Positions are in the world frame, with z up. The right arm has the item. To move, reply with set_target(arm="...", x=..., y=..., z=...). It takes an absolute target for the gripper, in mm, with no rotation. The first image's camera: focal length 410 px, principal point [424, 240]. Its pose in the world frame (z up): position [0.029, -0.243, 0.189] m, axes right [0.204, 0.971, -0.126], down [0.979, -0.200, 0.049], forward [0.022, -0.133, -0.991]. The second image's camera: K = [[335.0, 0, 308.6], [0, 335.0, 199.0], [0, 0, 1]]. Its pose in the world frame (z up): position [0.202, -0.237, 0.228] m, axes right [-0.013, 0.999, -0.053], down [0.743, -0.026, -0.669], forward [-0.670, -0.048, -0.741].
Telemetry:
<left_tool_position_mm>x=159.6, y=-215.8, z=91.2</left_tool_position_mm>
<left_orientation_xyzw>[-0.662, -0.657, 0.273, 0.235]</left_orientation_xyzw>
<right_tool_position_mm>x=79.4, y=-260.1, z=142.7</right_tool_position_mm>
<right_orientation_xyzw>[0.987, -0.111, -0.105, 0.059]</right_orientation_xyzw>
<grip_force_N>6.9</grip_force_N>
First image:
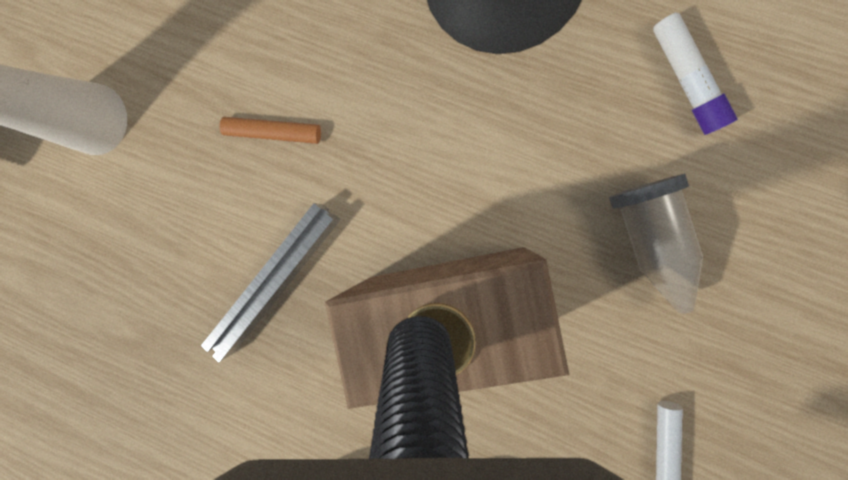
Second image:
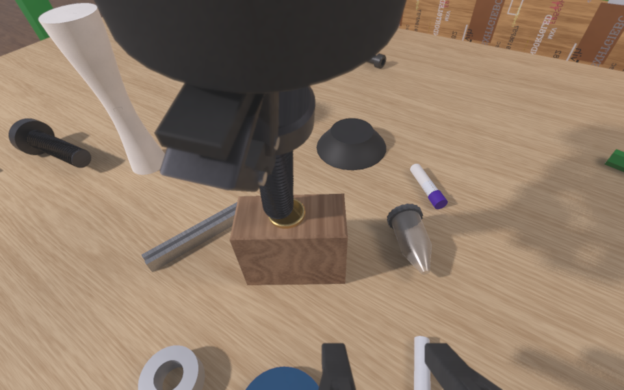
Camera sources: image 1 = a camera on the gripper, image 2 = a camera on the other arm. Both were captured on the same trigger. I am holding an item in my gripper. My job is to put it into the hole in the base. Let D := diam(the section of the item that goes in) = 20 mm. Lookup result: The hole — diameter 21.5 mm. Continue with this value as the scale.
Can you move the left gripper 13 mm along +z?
set_target(arm="left", x=159.6, y=-215.8, z=104.2)
